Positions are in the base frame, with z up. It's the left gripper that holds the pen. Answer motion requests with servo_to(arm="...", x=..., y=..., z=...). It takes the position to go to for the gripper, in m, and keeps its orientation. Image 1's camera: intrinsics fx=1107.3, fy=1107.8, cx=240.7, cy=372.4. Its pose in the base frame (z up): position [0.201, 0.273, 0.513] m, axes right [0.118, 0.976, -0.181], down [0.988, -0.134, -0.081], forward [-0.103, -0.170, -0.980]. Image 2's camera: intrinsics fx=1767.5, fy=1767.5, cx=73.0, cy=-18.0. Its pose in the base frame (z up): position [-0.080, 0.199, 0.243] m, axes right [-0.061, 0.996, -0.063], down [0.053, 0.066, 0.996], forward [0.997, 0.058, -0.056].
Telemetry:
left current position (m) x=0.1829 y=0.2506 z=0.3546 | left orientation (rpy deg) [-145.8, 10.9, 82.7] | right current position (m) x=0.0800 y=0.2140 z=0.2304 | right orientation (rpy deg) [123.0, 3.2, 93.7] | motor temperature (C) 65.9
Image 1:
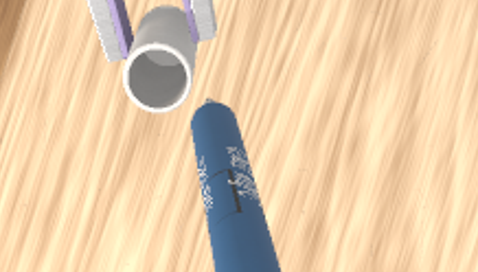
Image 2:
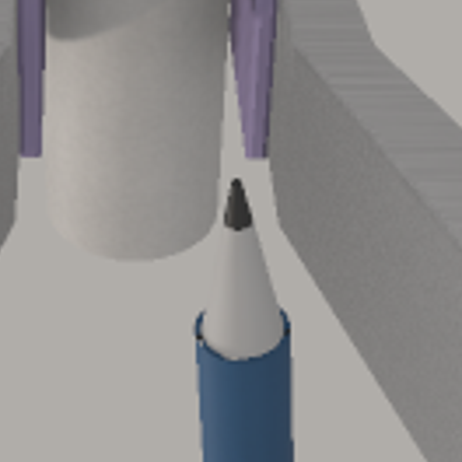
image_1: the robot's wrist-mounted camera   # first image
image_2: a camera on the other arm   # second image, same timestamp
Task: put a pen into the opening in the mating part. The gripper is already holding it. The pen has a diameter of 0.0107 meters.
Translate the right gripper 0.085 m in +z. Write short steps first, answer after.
Now at x=0.0800 y=0.2140 z=0.2304
Move by x=0.0000 y=0.0000 z=0.0850
x: 0.0800 + 0.0000 = 0.0800
y: 0.2140 + 0.0000 = 0.2140
z: 0.2304 + 0.0850 = 0.3154
=> servo_to(arm="right", x=0.0800, y=0.2140, z=0.3154)

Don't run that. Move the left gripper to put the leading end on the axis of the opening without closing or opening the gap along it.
servo_to(arm="left", x=0.1779, y=0.2393, z=0.3593)
